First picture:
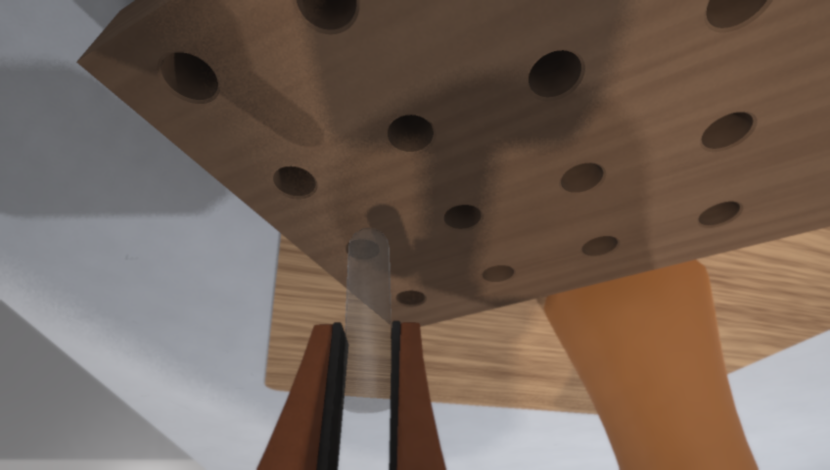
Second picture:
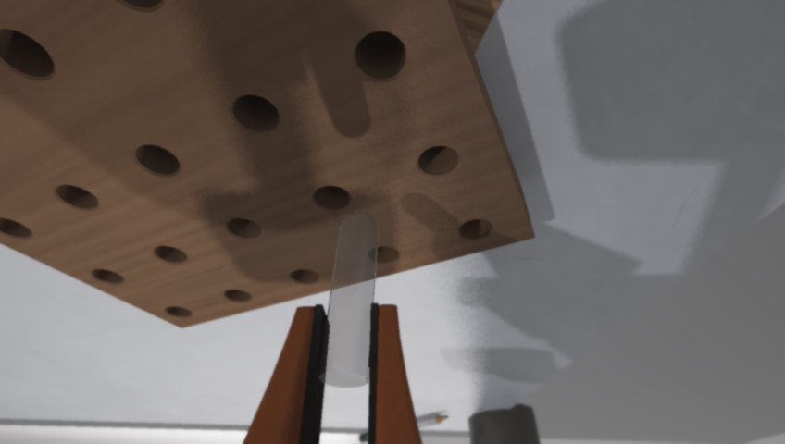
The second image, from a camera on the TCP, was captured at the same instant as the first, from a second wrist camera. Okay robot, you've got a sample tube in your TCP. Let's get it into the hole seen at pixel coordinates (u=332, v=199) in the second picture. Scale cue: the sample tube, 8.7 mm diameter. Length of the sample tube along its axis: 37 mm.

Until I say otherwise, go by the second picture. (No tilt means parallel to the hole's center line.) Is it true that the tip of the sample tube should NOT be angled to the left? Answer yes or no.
no
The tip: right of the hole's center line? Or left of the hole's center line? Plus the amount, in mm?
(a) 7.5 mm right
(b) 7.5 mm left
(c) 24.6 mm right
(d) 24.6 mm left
a
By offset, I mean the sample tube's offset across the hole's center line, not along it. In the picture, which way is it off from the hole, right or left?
right
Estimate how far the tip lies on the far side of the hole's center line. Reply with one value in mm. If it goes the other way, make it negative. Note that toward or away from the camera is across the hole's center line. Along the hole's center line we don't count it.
-14.5
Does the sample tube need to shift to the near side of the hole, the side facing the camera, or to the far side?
far
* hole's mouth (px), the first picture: [410, 135]
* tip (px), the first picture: [369, 232]
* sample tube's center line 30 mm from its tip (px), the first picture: [368, 363]
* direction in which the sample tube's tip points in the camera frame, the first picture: [-0.06, -0.78, 0.62]
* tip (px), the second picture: [360, 215]
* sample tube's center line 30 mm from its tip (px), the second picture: [347, 339]
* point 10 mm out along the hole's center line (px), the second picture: [328, 227]
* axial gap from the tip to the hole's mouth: 16.5 mm
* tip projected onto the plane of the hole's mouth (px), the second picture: [363, 165]
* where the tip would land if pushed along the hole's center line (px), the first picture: [371, 179]
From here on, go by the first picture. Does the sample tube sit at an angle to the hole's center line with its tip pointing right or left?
left
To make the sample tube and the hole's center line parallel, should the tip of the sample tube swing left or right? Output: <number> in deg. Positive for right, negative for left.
2
